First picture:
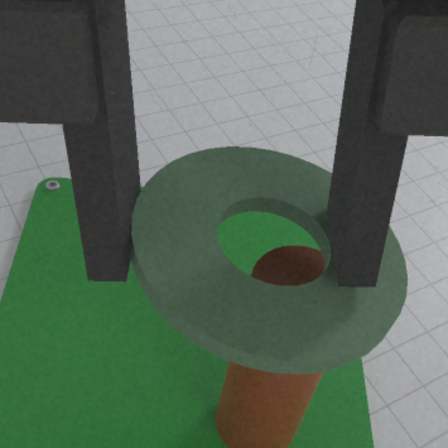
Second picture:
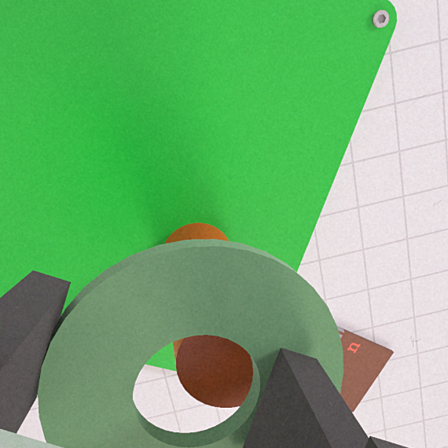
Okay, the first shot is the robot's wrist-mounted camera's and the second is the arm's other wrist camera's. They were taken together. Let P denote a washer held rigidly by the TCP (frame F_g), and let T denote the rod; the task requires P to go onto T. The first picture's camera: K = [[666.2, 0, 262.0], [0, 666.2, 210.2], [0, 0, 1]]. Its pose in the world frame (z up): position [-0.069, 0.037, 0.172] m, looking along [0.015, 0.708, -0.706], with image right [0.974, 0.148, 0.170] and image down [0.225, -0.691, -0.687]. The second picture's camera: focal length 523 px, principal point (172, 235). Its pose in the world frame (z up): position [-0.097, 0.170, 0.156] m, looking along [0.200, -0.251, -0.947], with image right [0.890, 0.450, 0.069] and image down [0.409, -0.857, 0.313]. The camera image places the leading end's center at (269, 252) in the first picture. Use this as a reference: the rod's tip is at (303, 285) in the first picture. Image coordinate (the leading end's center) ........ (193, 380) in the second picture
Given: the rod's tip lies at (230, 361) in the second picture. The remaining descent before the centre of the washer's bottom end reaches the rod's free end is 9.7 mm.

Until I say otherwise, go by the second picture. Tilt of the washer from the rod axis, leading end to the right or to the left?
left
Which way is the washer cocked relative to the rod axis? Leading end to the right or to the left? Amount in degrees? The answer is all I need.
6° left
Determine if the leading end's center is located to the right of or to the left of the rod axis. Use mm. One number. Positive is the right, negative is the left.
-7.9
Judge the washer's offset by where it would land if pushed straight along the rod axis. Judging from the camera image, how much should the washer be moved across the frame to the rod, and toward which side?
7.9 mm toward the right
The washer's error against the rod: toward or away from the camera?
Toward
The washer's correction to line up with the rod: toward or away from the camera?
Away
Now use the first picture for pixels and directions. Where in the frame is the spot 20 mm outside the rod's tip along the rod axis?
(325, 221)
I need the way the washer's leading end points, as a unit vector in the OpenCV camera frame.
[-0.26, 0.70, 0.67]
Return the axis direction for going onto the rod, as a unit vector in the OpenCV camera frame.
[-0.17, 0.69, 0.71]
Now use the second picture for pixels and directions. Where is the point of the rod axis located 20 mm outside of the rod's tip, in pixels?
(250, 426)
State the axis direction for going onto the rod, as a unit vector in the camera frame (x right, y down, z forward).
[-0.07, -0.31, 0.95]
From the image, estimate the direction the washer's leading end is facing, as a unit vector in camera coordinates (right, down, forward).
[-0.17, -0.31, 0.94]
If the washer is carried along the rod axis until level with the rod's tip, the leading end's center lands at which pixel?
(188, 352)
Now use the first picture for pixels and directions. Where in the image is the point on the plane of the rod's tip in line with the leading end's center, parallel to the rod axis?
(260, 282)
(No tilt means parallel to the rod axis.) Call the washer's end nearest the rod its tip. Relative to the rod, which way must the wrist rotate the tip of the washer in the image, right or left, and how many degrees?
Right, 5 degrees
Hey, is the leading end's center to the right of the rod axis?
no
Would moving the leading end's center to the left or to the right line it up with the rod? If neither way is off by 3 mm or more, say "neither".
right
